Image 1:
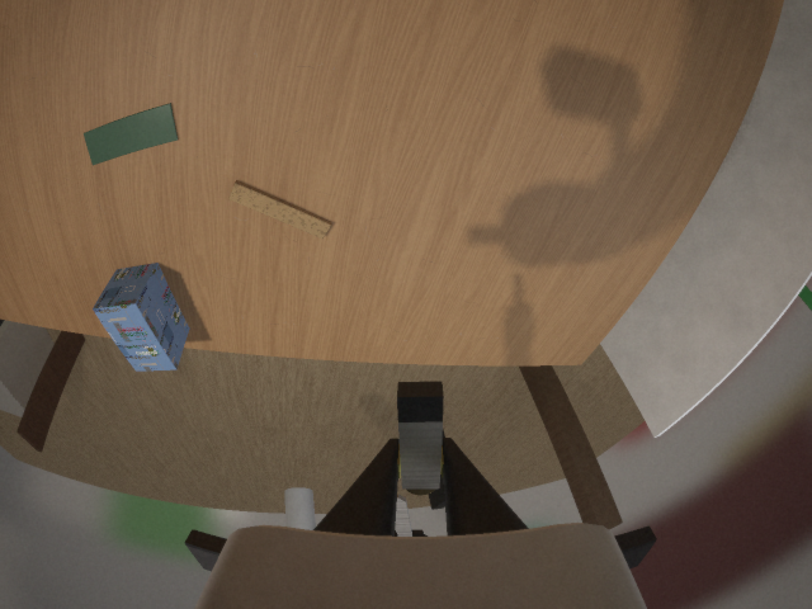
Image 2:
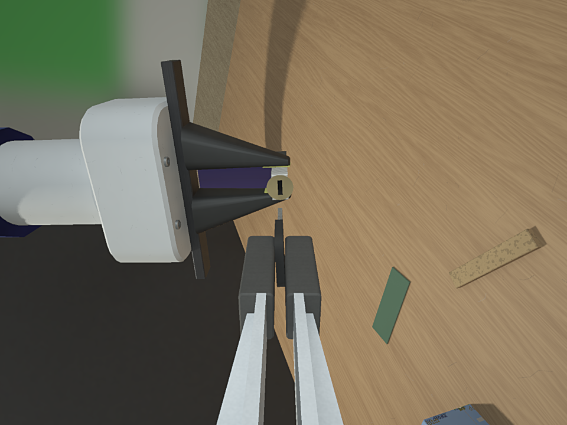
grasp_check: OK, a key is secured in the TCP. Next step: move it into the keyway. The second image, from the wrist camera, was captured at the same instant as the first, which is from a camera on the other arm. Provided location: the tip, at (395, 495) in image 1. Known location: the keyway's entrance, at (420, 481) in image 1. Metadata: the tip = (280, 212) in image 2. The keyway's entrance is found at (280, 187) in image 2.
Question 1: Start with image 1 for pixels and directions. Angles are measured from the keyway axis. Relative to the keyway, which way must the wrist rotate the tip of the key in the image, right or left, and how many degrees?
Right, 4 degrees
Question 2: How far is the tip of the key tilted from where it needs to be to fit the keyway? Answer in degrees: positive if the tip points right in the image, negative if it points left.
-4°
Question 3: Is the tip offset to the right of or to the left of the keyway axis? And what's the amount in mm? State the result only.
Left, 10 mm
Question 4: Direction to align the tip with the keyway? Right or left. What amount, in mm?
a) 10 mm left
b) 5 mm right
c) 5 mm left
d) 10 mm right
d
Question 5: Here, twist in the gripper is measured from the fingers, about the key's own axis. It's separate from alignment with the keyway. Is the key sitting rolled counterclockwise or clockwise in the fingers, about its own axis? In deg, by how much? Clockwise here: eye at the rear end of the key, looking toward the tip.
Counterclockwise, 3 deg
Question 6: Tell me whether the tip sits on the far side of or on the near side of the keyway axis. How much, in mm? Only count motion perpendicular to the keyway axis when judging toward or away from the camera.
0 mm
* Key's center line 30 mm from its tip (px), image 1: (403, 533)
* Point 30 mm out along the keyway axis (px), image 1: (420, 522)
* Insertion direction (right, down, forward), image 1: [-0.03, -0.93, -0.35]
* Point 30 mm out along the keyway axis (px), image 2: (280, 212)
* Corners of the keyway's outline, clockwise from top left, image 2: (277, 180), (282, 180), (282, 194), (278, 194)
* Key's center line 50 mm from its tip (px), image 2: (279, 259)
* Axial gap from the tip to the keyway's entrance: 9 mm
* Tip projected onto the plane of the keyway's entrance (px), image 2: (280, 205)
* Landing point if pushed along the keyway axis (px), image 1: (394, 481)
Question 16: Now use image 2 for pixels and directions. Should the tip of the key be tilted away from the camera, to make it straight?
No
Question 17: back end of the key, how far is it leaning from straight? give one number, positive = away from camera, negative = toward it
-4°
